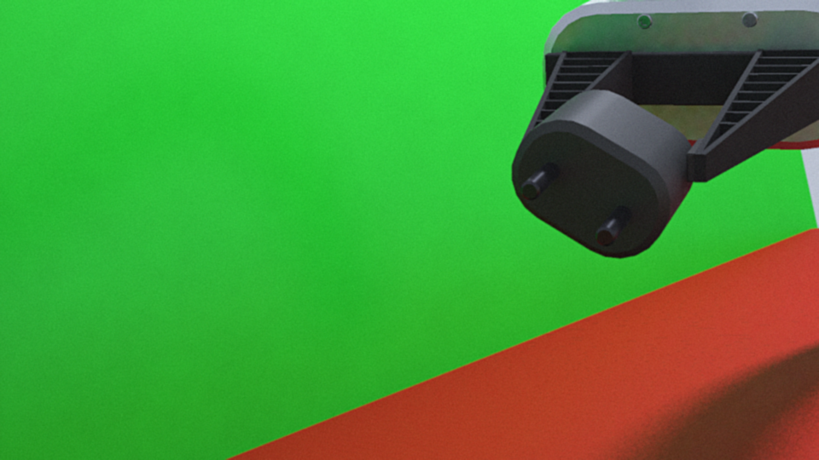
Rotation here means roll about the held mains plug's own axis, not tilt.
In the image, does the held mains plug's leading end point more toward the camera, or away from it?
toward

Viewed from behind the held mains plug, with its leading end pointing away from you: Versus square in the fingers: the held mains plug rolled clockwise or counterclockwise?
counterclockwise

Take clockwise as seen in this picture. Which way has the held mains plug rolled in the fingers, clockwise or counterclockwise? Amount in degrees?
31 deg clockwise

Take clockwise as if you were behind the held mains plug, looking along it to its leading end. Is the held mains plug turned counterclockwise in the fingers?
yes

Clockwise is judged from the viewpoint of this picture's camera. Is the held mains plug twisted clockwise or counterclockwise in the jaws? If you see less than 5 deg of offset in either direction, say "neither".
clockwise
